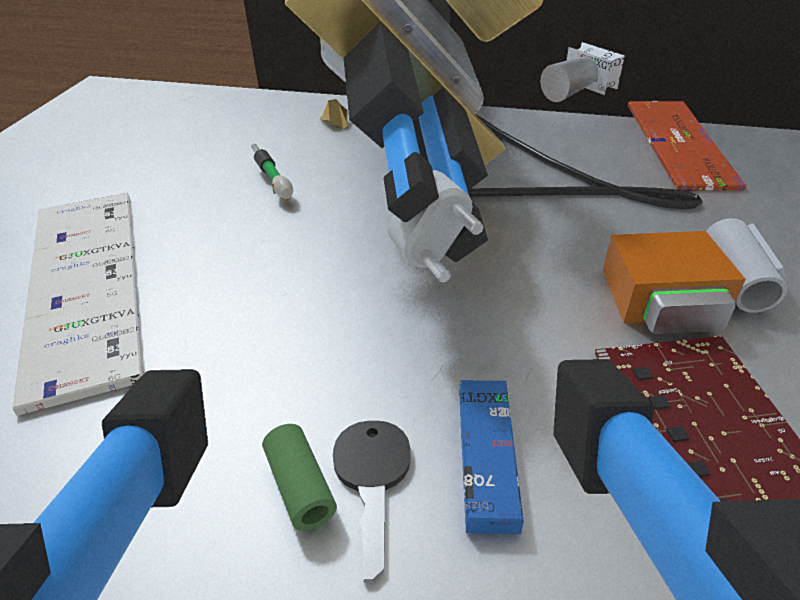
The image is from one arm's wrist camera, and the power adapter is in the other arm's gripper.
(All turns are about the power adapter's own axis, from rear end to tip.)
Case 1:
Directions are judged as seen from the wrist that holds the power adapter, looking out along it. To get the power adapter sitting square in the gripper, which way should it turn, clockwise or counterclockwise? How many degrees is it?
10° counterclockwise
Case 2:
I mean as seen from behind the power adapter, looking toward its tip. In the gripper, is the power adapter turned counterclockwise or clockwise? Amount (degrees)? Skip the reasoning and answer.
10° clockwise
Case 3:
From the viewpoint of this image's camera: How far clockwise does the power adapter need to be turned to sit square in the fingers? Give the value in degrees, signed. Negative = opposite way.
10
